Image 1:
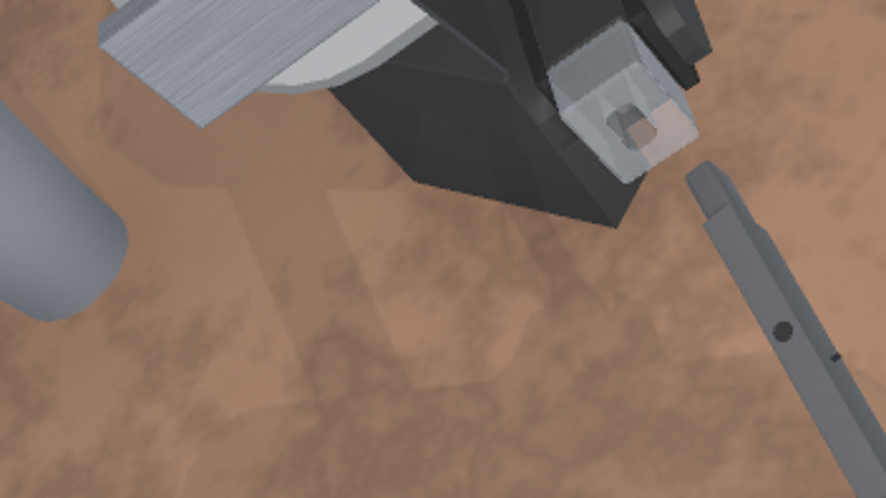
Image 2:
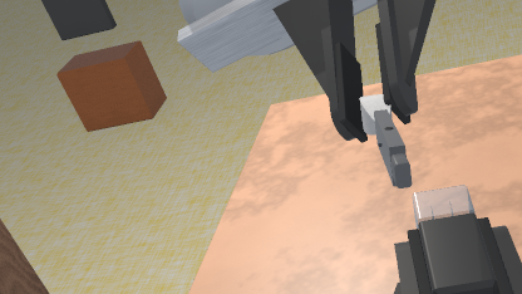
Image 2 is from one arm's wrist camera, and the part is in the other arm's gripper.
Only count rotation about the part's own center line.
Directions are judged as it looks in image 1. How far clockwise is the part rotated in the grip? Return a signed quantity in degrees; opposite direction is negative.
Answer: -22
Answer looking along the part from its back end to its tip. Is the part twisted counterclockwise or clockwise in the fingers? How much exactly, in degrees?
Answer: Counterclockwise, 22 degrees
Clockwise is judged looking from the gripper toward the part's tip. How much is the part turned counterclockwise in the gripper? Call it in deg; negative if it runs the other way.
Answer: 22
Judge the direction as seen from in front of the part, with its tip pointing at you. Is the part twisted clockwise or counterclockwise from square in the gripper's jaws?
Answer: Clockwise
